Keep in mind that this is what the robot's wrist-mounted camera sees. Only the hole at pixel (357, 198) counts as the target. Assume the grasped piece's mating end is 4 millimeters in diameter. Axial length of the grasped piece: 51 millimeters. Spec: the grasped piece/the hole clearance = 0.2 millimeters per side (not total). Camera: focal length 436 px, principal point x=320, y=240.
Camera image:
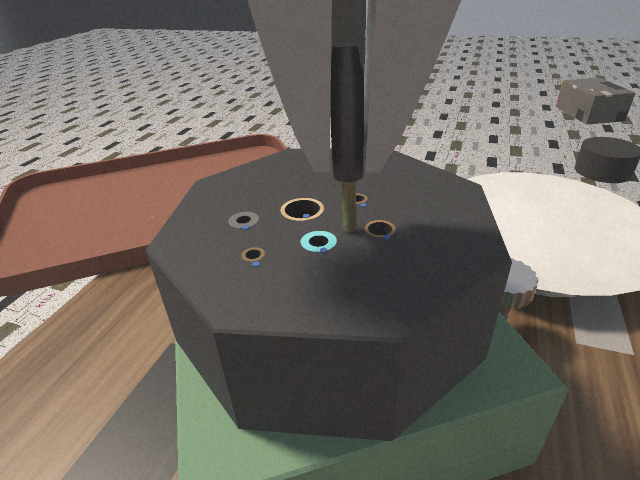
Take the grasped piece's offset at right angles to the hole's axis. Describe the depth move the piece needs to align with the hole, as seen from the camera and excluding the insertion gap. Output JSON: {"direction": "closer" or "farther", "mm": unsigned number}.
{"direction": "farther", "mm": 18.9}
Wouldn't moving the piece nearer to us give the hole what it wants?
No
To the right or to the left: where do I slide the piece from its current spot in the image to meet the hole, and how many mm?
To the right, 2.5 mm
